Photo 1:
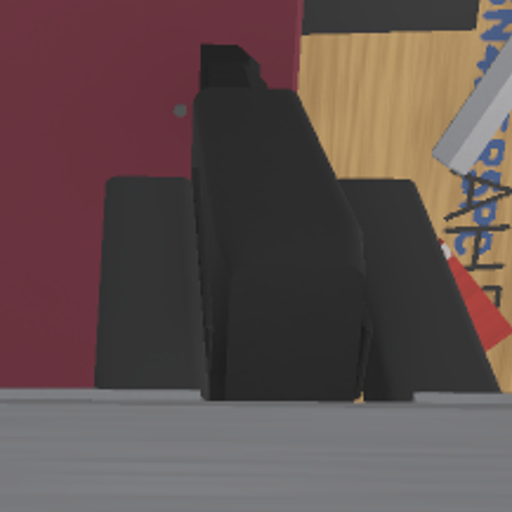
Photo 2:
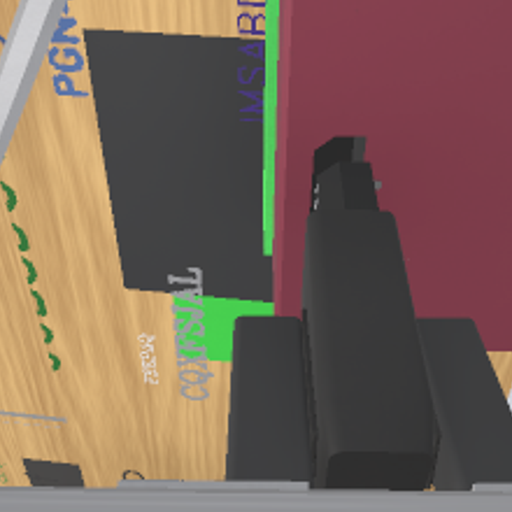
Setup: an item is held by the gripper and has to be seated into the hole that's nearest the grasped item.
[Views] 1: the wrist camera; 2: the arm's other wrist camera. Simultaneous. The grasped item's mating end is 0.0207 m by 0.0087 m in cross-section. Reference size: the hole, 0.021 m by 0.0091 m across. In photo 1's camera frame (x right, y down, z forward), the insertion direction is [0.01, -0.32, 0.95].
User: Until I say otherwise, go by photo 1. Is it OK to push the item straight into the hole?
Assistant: Yes. It's lined up and straight, so slide it straight in.
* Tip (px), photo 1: [232, 128]
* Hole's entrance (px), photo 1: [228, 110]
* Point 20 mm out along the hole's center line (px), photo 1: [241, 165]
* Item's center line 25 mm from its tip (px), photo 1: [253, 207]
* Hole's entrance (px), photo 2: [336, 183]
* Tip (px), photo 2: [339, 208]
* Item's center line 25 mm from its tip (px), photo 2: [351, 312]
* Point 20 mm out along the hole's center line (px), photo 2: [345, 257]
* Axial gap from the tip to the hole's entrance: 0.0072 m
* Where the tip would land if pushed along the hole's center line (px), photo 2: [336, 183]
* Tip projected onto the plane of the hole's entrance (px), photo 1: [228, 110]
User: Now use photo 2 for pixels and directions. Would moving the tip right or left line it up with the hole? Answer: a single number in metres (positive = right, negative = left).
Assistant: 0.0000
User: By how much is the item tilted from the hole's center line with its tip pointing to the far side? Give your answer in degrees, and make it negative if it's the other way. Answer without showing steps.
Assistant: 0
